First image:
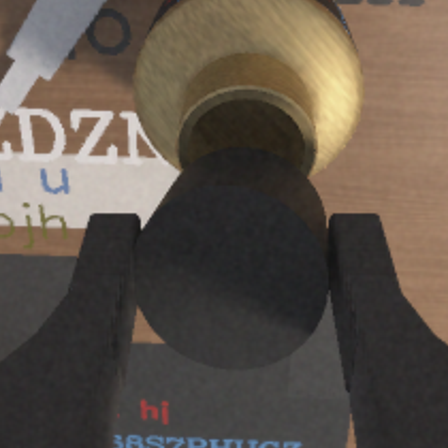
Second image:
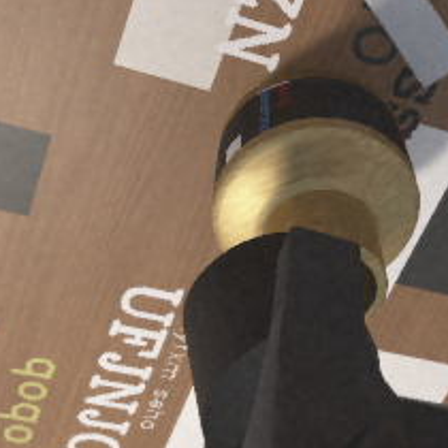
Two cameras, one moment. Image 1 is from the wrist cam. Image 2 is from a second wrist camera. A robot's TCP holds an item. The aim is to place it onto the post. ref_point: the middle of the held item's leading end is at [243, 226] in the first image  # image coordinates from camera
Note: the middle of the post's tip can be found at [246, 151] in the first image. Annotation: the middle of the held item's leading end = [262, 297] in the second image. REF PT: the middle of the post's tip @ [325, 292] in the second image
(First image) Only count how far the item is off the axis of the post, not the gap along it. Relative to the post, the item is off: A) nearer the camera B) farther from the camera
B
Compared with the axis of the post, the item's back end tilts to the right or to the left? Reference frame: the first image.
left
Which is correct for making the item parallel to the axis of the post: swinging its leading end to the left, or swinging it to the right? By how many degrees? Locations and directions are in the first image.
6° left
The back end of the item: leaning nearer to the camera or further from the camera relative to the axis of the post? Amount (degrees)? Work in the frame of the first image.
14° nearer
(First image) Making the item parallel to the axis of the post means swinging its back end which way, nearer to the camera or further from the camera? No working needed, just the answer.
further
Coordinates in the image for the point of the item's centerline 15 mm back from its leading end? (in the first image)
[233, 261]
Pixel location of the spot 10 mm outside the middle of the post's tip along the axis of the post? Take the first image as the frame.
[245, 180]
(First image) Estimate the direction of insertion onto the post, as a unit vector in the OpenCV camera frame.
[0.03, -0.43, 0.90]
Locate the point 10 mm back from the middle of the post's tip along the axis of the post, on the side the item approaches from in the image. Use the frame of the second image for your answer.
[329, 334]
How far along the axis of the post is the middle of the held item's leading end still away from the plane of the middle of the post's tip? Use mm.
4.6 mm
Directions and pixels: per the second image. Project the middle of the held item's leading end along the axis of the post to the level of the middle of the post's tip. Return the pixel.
[262, 278]
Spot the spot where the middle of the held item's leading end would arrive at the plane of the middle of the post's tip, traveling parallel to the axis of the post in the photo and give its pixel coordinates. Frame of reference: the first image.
[244, 211]
